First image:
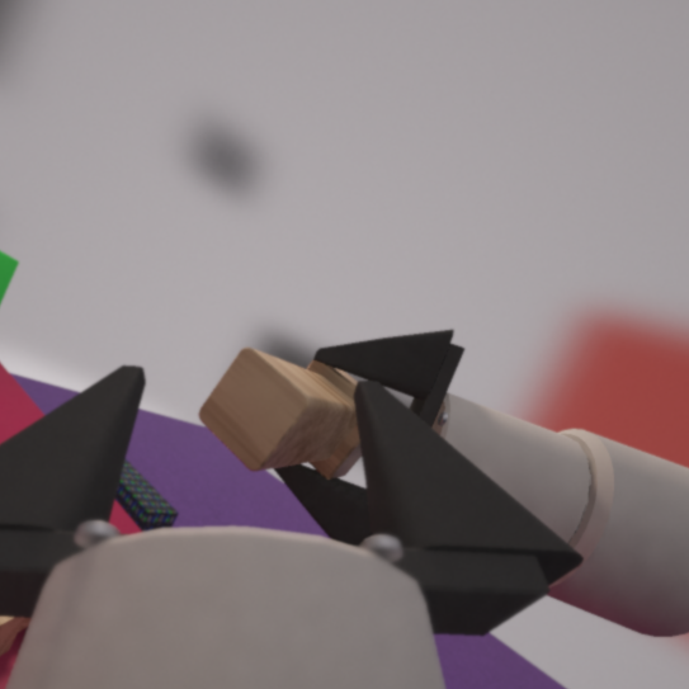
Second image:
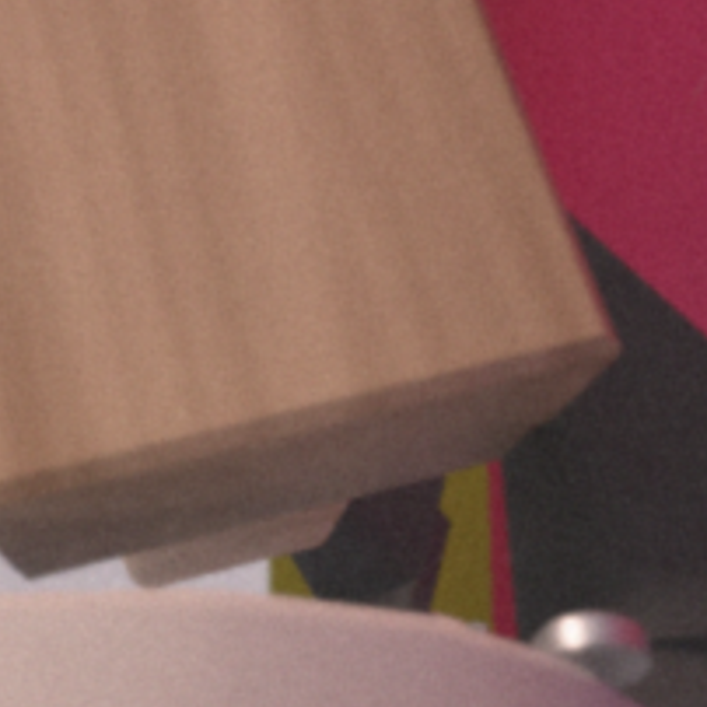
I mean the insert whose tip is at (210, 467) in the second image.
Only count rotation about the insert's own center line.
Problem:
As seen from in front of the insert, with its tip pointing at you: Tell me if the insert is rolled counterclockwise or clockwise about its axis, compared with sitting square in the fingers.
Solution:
clockwise
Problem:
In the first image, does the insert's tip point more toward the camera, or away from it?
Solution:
toward
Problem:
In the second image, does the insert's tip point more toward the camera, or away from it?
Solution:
away
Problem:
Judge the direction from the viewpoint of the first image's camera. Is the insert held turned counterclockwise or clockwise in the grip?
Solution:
clockwise
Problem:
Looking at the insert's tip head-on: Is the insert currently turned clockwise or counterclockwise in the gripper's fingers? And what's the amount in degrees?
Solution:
17.2° clockwise
